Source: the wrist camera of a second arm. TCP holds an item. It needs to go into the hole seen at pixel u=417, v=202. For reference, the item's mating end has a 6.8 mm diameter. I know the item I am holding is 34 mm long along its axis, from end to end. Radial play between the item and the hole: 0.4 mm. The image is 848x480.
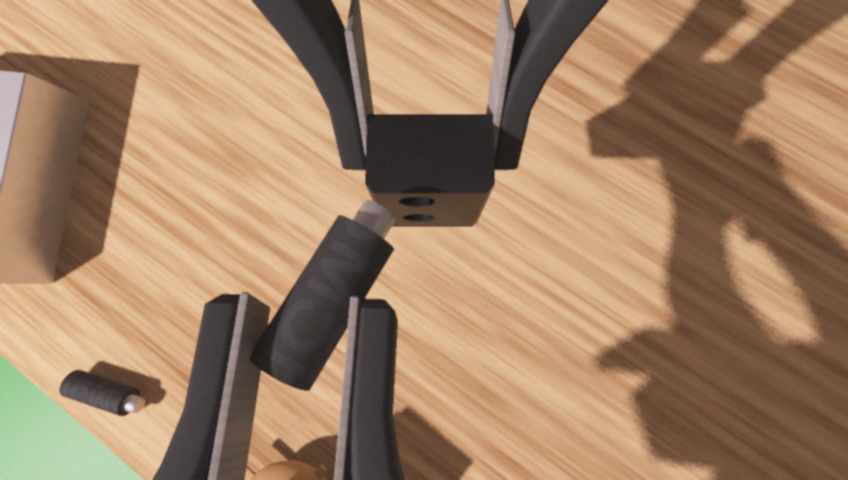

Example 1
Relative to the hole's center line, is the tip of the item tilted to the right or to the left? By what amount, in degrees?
right, 30 degrees

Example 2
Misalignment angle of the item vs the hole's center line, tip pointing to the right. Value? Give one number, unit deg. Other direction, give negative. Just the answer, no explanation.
30

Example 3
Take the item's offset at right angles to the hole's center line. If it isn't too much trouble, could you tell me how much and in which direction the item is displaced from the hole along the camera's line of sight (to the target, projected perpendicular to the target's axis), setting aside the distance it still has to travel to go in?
11.0 mm toward the camera

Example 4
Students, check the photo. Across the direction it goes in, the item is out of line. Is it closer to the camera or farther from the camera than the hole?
Closer

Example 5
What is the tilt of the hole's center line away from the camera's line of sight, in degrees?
75 degrees

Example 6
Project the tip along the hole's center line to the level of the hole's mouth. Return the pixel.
(381, 186)

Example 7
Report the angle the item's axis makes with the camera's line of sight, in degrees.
79 degrees

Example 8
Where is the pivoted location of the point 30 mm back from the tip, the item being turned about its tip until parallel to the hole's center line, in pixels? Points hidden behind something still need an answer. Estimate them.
(377, 377)

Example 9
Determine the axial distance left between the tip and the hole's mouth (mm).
4.4 mm

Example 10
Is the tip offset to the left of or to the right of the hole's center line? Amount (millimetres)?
left, 7.1 mm

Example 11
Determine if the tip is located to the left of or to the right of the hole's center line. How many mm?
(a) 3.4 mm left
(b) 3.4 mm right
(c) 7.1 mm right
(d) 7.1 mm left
d

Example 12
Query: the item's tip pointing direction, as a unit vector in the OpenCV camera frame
[0.50, -0.85, 0.19]

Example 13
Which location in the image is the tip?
(381, 208)
